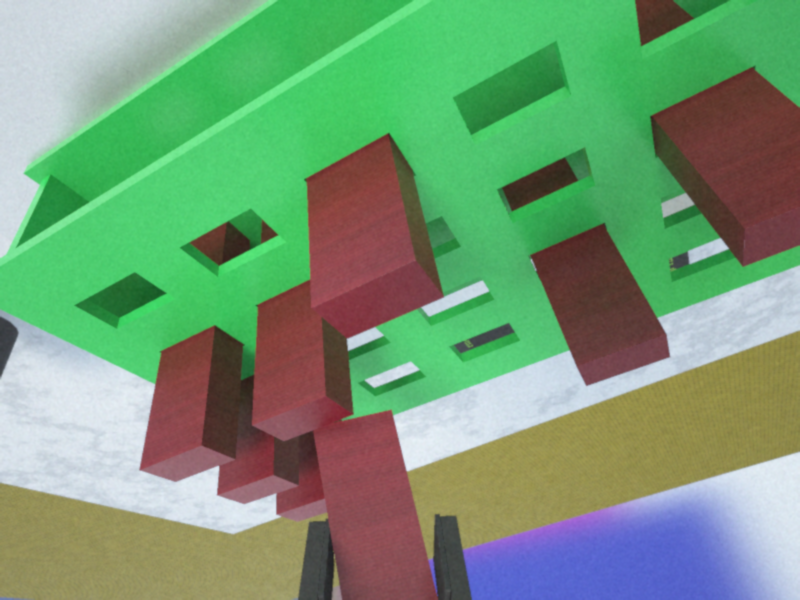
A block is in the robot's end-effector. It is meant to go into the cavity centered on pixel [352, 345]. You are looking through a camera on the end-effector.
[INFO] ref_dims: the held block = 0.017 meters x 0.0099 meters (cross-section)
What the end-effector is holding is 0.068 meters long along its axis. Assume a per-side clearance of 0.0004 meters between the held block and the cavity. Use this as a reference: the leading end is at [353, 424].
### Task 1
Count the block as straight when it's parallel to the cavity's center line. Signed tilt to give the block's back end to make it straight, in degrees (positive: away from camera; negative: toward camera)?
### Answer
-11.8°
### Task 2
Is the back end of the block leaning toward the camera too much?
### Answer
No
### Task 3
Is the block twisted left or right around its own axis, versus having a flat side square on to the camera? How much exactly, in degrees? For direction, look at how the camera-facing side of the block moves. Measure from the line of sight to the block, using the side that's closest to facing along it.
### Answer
Right, 2.0 deg
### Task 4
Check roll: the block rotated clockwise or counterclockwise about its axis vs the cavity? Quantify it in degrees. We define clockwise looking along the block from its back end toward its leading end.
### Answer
Clockwise, 29.0 deg
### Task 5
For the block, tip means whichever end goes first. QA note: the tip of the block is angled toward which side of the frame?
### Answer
Left
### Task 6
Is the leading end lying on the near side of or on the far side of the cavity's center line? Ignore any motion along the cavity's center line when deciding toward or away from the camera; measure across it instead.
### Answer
Near side
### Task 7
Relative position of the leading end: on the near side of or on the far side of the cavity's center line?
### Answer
Near side
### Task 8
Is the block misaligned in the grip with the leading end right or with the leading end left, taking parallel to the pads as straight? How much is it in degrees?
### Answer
Left, 11.7 deg
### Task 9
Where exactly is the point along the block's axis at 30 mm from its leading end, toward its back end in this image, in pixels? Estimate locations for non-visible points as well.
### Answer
[384, 574]
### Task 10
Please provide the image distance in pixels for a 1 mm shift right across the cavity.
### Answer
3.8
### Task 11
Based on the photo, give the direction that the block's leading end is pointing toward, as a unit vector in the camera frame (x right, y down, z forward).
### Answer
[-0.24, -0.87, 0.44]
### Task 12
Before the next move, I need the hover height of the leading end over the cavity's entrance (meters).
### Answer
0.026 m
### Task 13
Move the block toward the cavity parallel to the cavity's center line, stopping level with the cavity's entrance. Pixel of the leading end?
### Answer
[344, 328]
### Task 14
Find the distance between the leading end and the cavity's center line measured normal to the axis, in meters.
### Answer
0.008 m
